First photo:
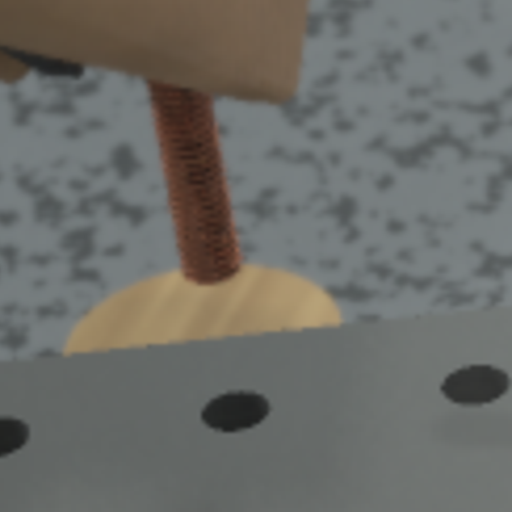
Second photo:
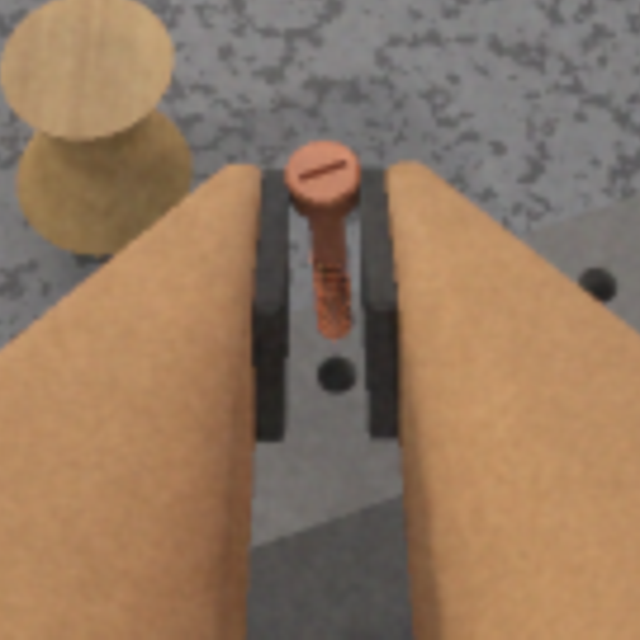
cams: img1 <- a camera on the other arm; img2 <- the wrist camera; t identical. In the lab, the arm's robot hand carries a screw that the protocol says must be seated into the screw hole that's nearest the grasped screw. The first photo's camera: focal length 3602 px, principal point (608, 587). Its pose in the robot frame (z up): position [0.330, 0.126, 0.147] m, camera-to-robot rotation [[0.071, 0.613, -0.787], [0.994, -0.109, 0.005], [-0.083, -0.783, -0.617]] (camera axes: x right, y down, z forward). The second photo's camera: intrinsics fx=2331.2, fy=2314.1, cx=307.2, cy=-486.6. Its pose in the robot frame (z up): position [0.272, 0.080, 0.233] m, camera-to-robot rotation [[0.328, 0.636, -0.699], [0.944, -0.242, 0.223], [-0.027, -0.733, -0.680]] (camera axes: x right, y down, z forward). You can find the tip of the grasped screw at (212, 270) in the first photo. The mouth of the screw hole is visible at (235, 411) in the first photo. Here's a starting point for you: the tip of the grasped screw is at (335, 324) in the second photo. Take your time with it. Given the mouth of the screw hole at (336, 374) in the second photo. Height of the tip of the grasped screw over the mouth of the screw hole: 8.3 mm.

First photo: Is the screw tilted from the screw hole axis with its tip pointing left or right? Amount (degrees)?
0 degrees
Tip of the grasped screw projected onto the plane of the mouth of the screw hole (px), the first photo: (237, 408)
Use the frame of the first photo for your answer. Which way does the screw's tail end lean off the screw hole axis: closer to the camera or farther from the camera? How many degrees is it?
Farther, 3 degrees
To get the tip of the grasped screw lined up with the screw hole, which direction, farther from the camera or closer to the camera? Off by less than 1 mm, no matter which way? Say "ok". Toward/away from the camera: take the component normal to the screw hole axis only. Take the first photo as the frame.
ok
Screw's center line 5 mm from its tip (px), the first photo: (196, 181)
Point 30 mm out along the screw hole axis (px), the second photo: (329, 187)
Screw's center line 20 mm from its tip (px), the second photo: (324, 188)
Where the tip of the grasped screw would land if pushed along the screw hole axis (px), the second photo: (337, 372)
